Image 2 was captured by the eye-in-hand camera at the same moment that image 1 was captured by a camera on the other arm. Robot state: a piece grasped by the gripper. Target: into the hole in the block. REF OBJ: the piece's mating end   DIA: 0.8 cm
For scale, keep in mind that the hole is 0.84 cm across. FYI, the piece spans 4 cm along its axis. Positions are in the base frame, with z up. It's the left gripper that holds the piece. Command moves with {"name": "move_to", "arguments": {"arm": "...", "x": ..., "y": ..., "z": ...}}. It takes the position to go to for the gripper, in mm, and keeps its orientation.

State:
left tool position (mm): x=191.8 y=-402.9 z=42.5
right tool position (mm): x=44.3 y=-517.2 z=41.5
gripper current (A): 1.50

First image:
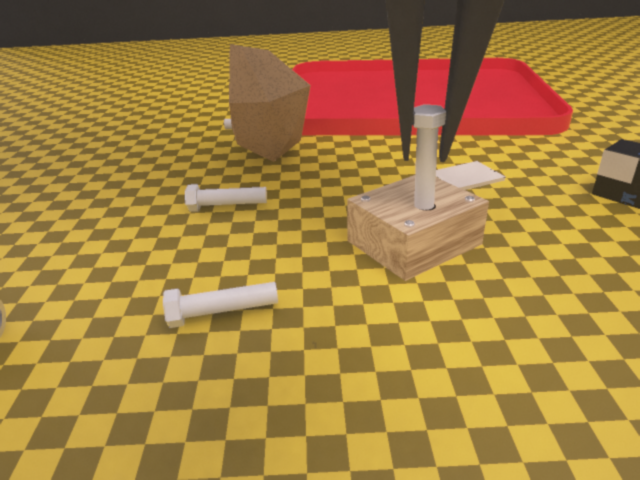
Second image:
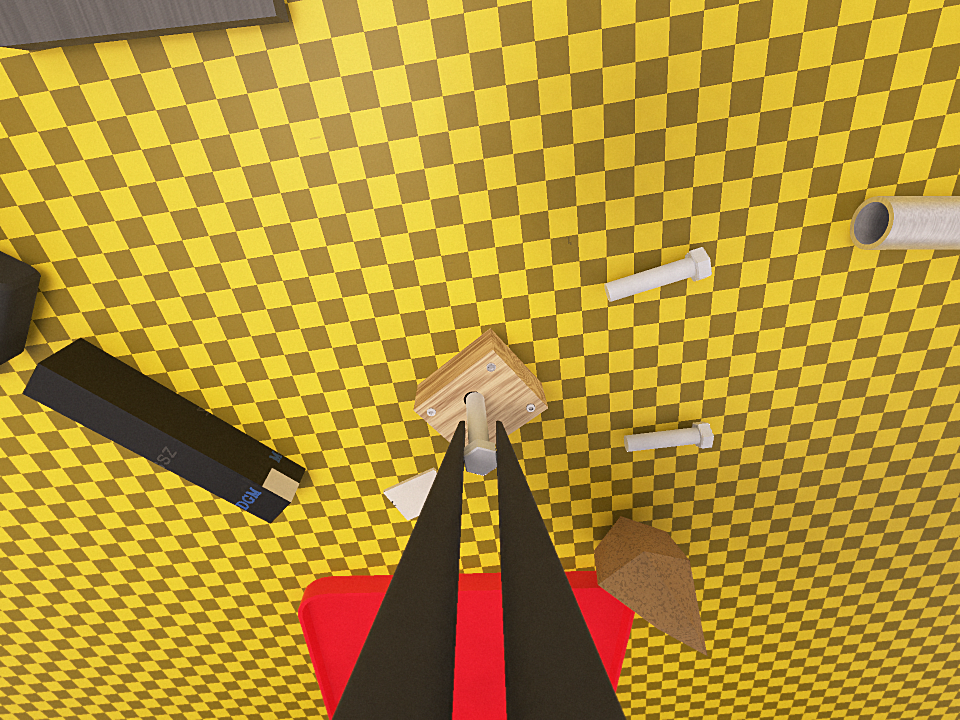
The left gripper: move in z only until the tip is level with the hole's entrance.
{"name": "move_to", "arguments": {"arm": "left", "x": 191.8, "y": -402.9, "z": 42.2}}
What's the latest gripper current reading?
1.50 A
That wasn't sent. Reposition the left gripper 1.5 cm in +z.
{"name": "move_to", "arguments": {"arm": "left", "x": 191.8, "y": -402.9, "z": 57.5}}
